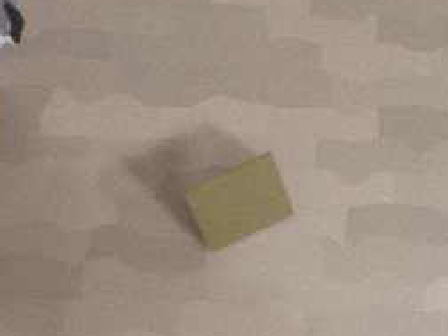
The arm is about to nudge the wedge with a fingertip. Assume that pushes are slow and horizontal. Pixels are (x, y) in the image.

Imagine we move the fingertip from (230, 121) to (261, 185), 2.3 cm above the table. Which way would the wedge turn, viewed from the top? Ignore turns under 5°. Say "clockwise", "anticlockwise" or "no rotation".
clockwise
